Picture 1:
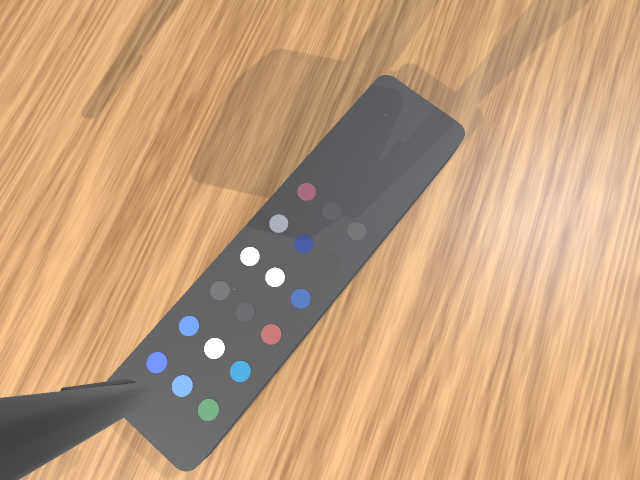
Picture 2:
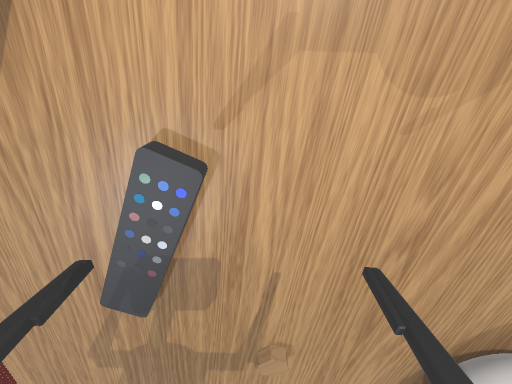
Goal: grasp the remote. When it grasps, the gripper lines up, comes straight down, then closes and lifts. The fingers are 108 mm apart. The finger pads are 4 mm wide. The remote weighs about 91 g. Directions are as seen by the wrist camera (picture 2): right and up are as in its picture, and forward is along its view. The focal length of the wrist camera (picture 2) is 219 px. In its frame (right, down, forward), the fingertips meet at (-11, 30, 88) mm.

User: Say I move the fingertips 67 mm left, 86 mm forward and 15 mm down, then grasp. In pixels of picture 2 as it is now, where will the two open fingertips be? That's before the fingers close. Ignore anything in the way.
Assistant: (89, 247) and (225, 250)

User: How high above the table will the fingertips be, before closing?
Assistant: 10 mm

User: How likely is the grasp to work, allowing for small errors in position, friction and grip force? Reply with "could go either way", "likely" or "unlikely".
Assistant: likely

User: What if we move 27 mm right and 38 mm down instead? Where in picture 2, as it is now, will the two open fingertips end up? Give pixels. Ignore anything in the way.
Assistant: (161, 359) and (430, 365)

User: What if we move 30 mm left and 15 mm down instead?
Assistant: (18, 301) and (288, 308)

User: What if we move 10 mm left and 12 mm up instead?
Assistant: (67, 233) and (336, 240)

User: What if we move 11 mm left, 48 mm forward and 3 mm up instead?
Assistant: (132, 233) and (306, 237)
